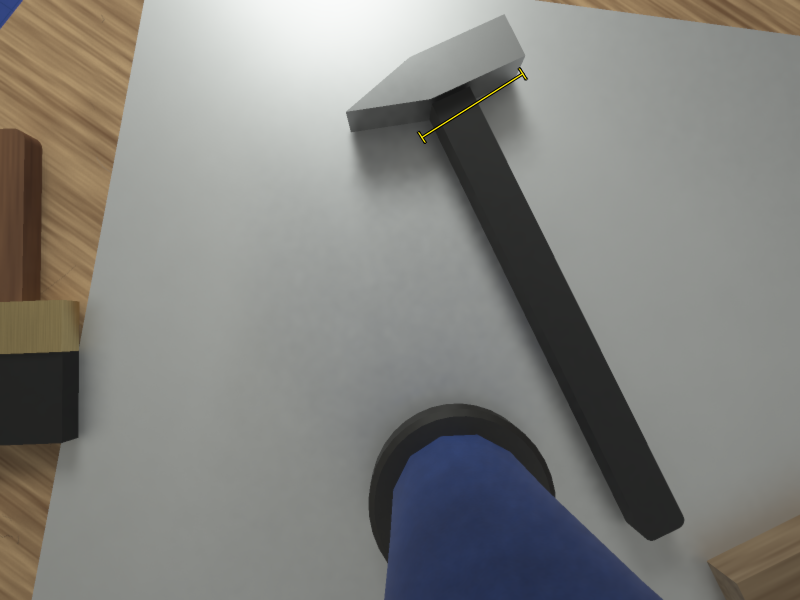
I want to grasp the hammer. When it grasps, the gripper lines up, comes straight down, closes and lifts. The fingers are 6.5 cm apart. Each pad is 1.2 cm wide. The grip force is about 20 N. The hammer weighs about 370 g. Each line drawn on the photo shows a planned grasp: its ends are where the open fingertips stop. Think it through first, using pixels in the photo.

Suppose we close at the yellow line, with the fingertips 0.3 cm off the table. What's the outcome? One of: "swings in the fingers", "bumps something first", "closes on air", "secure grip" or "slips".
Open fingertips: (421, 137) and (522, 73)
Way in: clear.
The fingers overlap it by 2.1 cm from their tips.
Width at the pads: 5.2 cm
Once gripped, the pads press on it about 5° from head-on.
Weight: about 370 g
Center of mass: (460, 111), 1.4 cm horizontally from the middle of where it's gripped
The pads can hold that.
Answer: secure grip
